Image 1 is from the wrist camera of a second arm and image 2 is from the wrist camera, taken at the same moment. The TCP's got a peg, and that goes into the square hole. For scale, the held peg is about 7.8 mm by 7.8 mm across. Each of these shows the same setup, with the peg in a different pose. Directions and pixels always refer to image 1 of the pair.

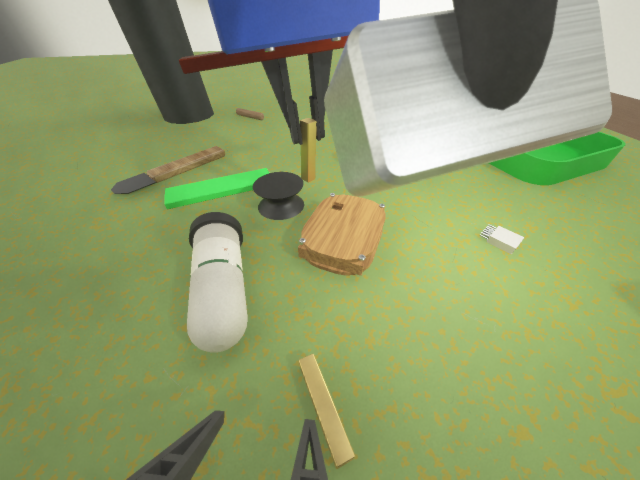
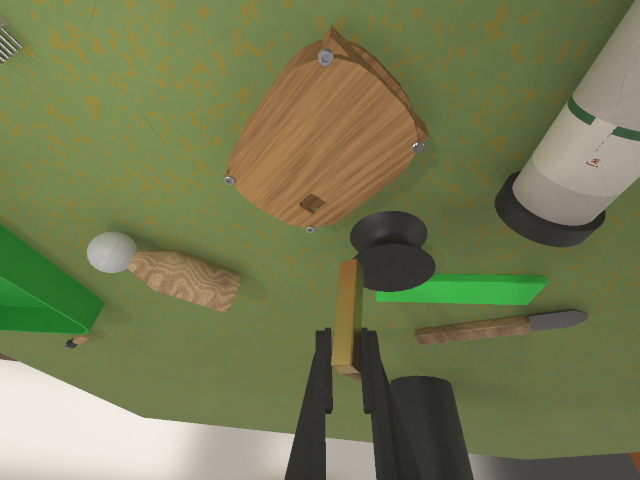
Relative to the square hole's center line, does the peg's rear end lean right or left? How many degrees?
Right, 2°
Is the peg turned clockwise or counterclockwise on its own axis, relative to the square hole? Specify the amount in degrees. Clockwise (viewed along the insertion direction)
Clockwise, 22°
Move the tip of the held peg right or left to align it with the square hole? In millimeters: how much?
Right, 21.7 mm
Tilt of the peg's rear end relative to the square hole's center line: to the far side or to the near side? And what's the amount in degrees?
Far side, 1°
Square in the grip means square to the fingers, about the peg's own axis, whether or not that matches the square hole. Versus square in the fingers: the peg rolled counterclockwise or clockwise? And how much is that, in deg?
Counterclockwise, 28°

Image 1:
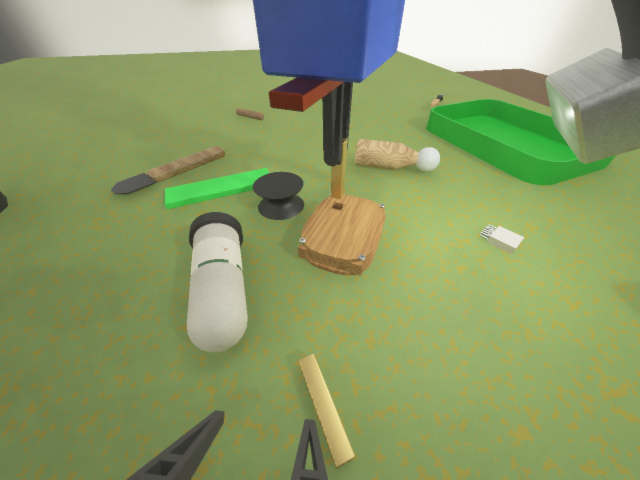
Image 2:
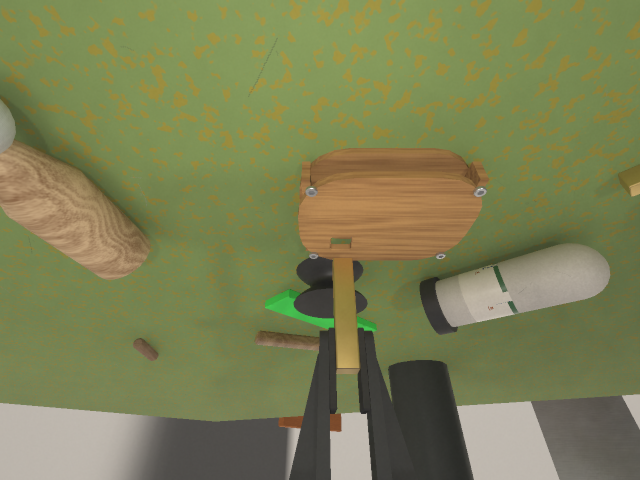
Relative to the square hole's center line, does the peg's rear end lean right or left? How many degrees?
0°
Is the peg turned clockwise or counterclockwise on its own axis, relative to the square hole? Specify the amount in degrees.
0°
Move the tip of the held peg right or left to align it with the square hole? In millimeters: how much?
0.0 mm
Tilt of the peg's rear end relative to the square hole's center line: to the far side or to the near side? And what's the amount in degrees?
0°
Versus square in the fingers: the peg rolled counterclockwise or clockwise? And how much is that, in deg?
0°

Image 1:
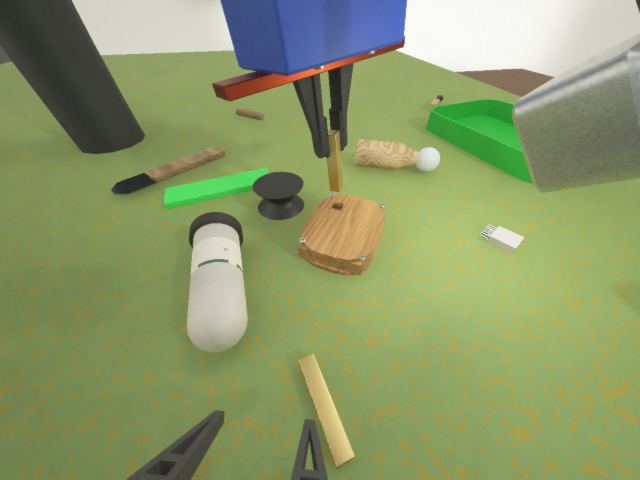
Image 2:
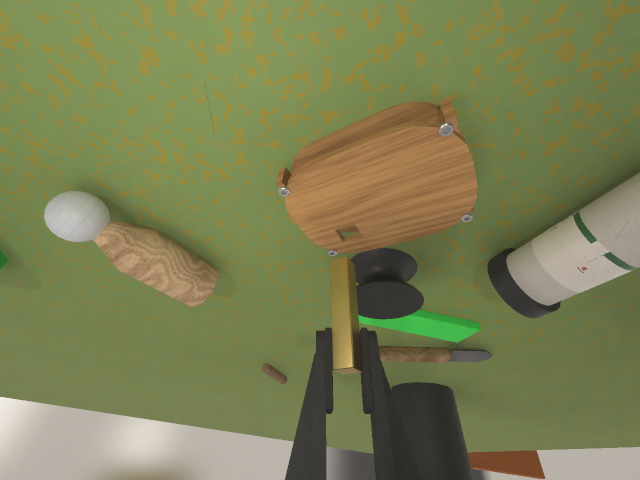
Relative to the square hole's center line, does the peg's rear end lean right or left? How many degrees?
Left, 6°
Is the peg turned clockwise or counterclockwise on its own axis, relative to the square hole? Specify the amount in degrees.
Counterclockwise, 1°
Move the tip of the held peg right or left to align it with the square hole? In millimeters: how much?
Right, 0.9 mm
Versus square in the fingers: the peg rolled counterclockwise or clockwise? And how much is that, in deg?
Counterclockwise, 30°

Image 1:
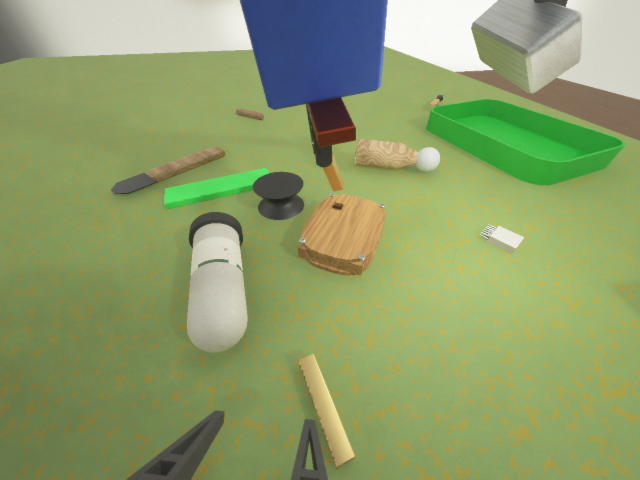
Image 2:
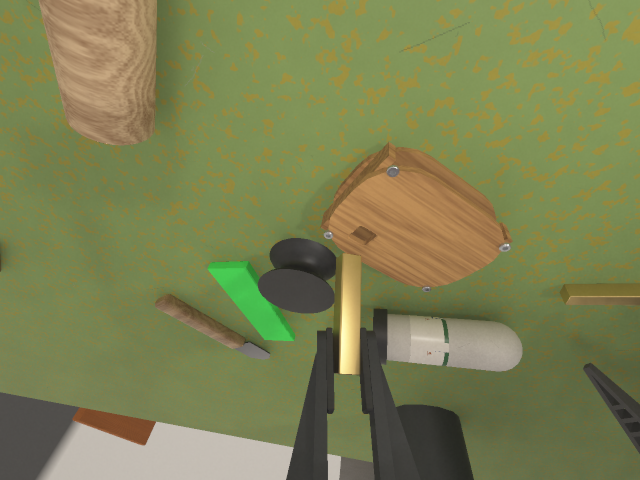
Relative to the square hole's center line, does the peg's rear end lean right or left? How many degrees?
Left, 20°
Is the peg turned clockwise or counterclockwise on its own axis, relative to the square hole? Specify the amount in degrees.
Counterclockwise, 12°
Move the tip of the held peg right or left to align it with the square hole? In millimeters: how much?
Left, 0.7 mm
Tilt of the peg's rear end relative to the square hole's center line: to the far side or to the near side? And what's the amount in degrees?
Near side, 10°
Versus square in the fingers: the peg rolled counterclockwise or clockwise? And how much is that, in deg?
Clockwise, 17°
